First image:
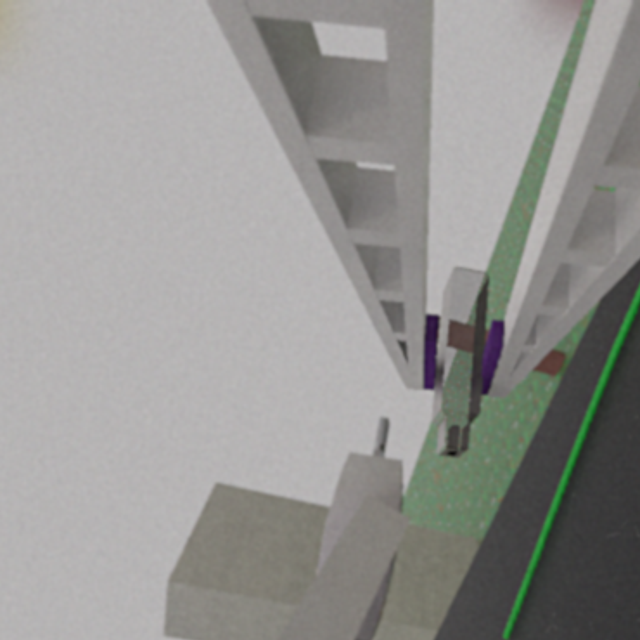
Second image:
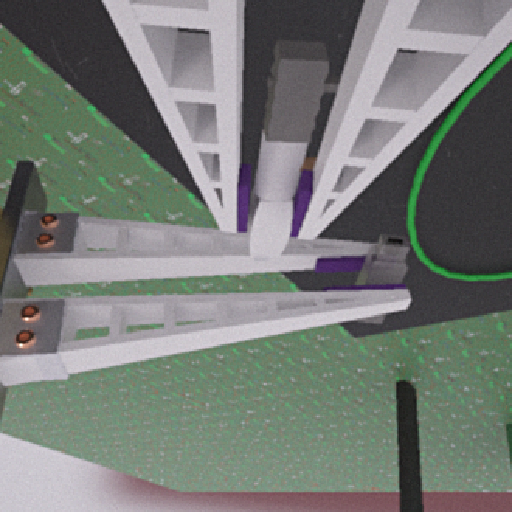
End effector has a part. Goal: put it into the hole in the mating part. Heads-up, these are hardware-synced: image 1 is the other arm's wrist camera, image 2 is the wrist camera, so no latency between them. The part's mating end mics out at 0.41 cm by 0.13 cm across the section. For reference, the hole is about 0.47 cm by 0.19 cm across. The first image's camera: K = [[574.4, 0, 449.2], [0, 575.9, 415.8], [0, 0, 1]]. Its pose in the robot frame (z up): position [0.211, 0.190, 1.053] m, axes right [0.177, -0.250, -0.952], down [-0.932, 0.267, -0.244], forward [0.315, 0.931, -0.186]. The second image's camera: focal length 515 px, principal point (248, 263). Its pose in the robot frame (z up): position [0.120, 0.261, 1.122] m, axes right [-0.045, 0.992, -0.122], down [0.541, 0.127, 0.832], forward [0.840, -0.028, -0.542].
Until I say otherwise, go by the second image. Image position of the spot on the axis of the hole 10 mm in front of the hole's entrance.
(405, 216)
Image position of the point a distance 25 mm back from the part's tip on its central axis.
(274, 193)
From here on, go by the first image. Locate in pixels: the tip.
(384, 420)
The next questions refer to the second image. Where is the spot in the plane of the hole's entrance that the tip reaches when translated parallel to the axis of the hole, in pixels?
(259, 273)
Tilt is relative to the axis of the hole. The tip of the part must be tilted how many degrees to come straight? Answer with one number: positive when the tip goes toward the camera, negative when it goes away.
+2.6°
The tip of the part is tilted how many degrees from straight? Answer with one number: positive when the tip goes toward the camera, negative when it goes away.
-2.6°
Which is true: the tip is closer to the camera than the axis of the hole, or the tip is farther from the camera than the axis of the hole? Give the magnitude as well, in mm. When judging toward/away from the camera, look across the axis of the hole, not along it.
25.4 mm closer
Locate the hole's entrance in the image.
(395, 240)
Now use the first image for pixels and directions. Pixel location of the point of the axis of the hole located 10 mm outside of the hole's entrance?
(448, 503)
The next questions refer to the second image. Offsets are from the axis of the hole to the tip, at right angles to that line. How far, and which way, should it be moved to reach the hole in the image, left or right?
33.9 mm right
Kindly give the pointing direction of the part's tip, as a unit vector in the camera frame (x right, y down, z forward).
[-0.10, 0.57, 0.81]
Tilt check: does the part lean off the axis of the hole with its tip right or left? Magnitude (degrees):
3.2° left
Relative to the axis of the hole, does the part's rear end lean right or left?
Right
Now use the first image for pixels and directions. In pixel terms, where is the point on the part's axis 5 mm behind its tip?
(377, 458)
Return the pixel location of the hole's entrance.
(452, 453)
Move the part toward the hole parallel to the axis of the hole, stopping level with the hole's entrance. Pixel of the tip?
(390, 374)
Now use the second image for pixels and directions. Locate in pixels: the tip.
(261, 258)
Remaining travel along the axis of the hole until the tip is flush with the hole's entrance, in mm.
6.4 mm
